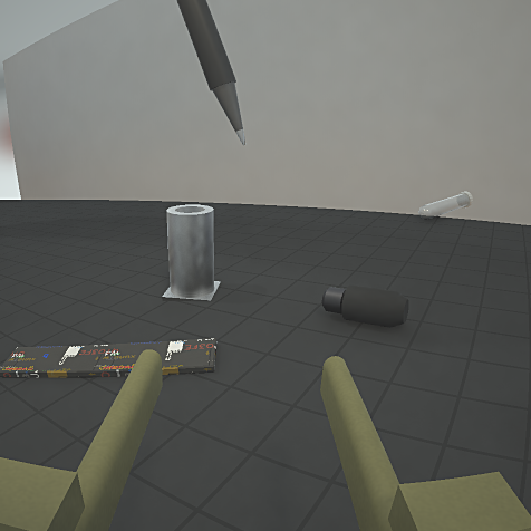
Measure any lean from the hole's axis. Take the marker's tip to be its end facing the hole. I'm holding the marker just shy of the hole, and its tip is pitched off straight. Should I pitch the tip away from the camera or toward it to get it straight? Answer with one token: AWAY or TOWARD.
AWAY

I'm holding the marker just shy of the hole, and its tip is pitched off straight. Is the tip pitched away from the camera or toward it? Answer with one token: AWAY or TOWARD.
TOWARD

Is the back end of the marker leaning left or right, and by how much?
Left, 20°

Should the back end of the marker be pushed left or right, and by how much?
Right, 20°

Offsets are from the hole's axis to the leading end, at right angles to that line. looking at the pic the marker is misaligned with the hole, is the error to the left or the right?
to the right

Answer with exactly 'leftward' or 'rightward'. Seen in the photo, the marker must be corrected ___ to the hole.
leftward

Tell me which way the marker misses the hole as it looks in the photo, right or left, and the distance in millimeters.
Right, 34.6 millimeters
